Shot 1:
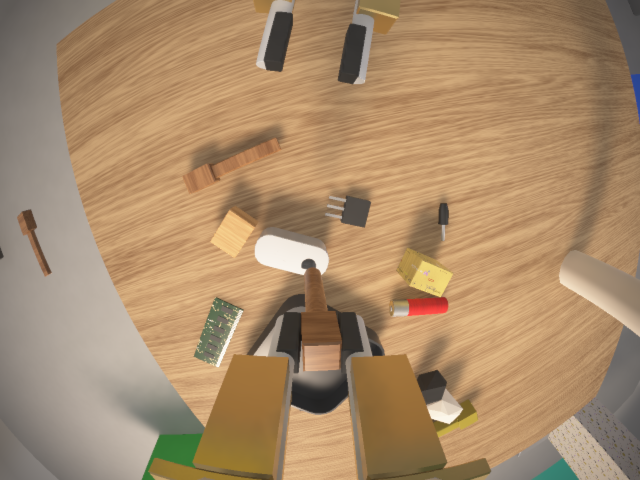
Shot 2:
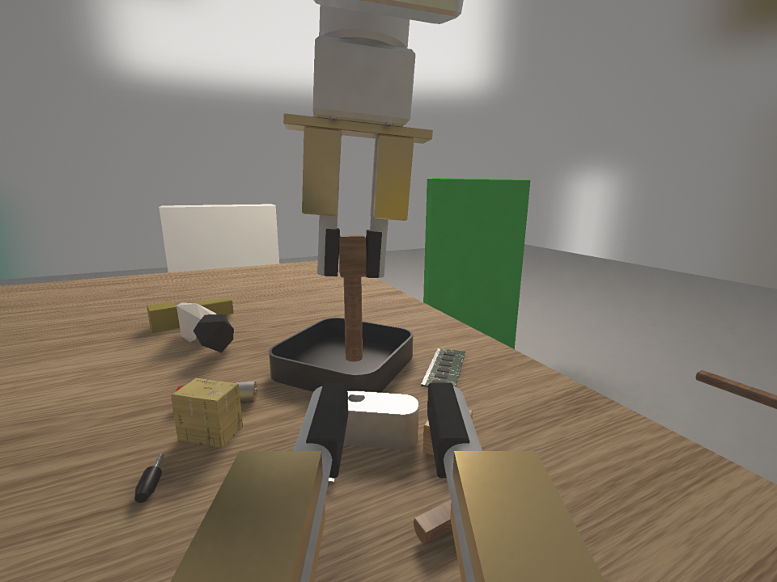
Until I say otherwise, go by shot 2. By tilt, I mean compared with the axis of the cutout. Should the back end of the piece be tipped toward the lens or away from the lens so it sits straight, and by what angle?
Toward the lens, 3°
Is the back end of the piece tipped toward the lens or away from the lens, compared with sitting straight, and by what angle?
Away from the lens, 3°
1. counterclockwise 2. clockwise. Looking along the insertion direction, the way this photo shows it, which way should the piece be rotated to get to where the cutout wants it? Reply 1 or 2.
2
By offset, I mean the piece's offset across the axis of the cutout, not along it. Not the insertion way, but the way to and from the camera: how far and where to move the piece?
6.2 mm farther from the camera
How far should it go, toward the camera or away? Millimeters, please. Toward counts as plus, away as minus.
-6.2 mm
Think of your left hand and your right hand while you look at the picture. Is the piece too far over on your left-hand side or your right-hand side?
It's too far over on the left-hand side.
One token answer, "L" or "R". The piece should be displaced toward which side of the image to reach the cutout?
R
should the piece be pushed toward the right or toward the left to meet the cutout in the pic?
toward the right
